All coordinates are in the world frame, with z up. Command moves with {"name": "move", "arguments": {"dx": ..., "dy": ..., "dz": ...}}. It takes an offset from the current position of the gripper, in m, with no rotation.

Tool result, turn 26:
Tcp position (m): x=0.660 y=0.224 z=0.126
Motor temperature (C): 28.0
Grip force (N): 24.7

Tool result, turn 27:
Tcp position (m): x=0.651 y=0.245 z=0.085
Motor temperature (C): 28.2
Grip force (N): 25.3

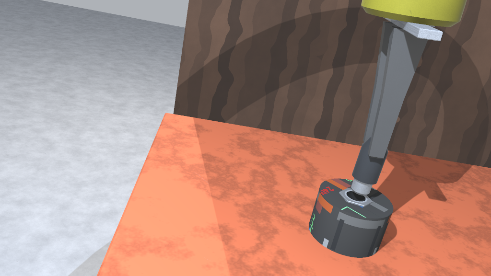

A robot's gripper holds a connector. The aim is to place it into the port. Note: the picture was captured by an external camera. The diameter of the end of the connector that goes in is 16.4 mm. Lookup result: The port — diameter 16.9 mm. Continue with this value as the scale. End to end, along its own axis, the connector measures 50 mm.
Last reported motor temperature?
28.2 C
